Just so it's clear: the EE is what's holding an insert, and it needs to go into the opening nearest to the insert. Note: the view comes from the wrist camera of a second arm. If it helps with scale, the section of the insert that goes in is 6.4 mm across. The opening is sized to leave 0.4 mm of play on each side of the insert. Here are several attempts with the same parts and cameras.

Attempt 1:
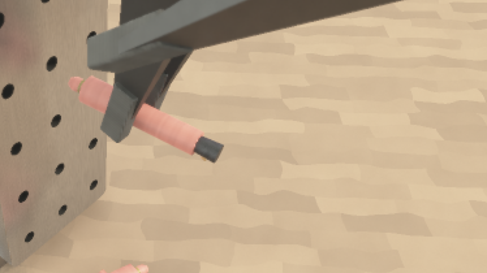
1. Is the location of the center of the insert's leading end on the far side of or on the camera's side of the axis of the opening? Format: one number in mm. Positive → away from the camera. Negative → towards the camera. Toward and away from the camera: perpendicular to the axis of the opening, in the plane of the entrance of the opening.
2.6

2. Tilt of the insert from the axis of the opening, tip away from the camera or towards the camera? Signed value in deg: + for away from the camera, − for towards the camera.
-12

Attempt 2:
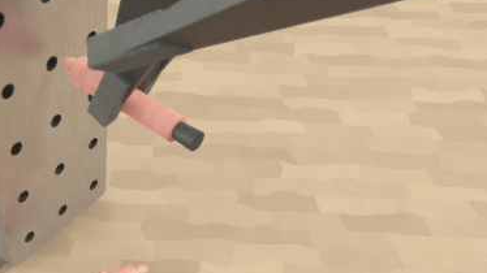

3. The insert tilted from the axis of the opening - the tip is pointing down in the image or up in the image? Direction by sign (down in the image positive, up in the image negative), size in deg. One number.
-3

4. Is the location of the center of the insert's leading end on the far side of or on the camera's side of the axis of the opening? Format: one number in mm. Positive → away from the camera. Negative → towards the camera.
-2.4

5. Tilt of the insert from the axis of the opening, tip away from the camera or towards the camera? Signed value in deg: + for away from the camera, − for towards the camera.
2

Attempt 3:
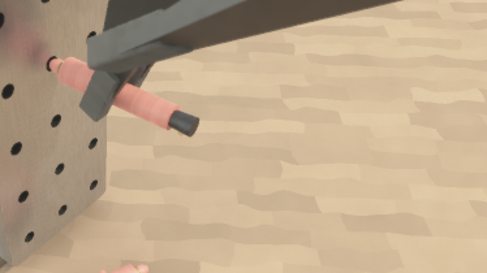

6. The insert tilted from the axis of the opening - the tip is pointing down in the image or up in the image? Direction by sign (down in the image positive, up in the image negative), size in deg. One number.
3

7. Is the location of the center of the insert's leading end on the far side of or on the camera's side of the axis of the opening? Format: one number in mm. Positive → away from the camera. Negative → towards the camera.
-0.1

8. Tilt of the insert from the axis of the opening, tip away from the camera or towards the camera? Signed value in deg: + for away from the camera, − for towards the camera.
-4

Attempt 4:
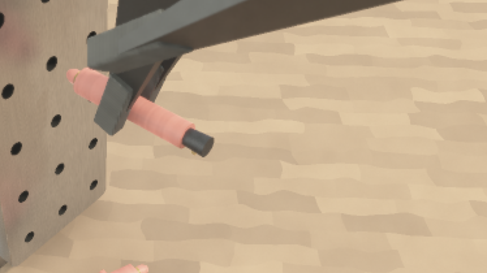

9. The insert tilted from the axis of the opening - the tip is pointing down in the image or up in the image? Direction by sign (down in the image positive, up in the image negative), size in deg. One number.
0

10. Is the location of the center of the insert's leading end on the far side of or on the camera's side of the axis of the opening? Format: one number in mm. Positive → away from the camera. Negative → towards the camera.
0.1

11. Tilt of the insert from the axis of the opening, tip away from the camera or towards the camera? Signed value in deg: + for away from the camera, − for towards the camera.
0

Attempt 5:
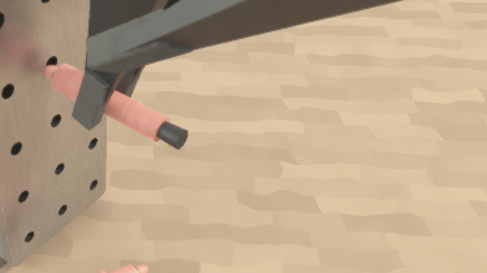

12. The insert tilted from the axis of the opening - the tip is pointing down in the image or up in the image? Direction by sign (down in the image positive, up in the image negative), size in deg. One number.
1

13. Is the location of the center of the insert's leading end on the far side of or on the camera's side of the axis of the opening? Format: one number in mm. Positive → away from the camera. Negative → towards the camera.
-0.7

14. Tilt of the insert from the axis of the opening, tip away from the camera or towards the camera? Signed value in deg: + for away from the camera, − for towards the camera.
-1

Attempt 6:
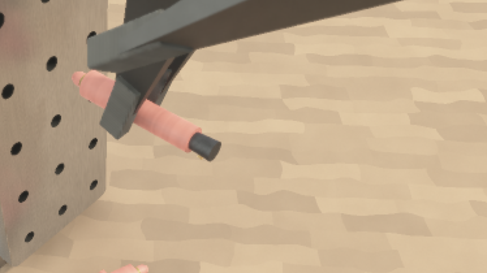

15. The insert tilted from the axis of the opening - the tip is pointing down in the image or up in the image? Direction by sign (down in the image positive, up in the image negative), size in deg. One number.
0

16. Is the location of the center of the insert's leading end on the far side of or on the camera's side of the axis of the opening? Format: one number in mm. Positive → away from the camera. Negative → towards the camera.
0.0

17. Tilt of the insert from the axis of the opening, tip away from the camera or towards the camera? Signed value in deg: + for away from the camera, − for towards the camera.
0

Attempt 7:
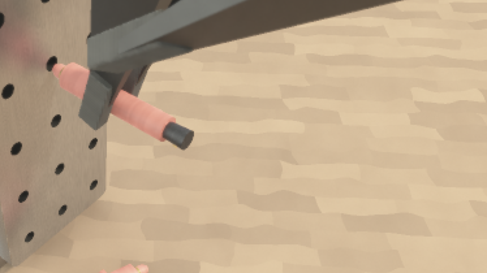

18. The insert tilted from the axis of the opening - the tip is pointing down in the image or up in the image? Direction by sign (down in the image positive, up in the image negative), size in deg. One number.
0

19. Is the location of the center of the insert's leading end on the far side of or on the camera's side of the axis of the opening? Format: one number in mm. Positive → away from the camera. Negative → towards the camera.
1.6

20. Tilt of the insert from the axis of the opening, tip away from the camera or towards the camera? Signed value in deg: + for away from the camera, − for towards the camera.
0

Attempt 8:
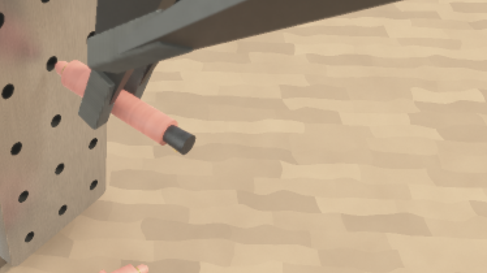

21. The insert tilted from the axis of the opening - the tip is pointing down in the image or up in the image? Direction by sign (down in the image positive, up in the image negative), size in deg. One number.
-2

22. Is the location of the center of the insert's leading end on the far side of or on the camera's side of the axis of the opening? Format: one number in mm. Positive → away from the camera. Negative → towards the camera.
-3.3

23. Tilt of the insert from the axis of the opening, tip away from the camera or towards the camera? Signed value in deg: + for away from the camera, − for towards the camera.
2
